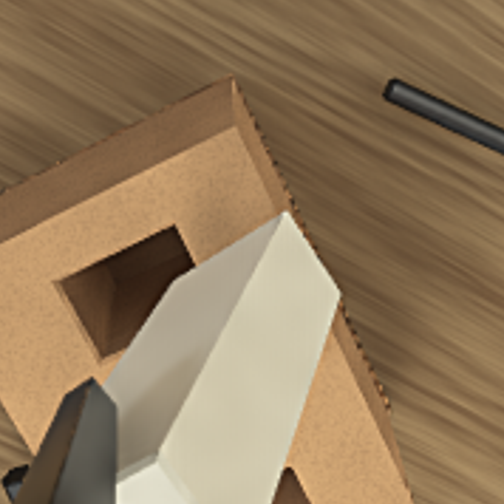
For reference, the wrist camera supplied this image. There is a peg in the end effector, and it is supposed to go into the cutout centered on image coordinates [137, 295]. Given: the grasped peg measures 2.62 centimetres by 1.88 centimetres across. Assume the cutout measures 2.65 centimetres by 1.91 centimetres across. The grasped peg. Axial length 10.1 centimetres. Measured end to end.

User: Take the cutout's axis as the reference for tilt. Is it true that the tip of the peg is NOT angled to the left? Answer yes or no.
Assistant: yes
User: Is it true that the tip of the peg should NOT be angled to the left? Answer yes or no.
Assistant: no
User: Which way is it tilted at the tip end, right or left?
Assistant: right
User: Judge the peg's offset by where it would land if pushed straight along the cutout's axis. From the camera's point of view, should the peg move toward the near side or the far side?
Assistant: Toward the far side.
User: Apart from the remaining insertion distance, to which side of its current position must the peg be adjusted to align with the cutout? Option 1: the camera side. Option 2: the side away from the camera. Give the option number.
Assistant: 2
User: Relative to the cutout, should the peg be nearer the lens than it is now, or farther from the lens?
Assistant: Farther
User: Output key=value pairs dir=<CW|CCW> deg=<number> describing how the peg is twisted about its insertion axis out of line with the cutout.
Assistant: dir=CCW deg=9
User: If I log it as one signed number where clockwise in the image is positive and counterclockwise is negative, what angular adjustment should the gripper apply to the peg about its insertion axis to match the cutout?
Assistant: 9°
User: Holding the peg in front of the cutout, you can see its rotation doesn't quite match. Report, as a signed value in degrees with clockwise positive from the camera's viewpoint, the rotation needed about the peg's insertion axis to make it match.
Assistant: +9 degrees
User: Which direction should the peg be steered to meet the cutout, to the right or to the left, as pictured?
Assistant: It should be steered to the left.
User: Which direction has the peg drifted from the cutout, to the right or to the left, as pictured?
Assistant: It has drifted to the right.
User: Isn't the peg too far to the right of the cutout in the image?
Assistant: Yes
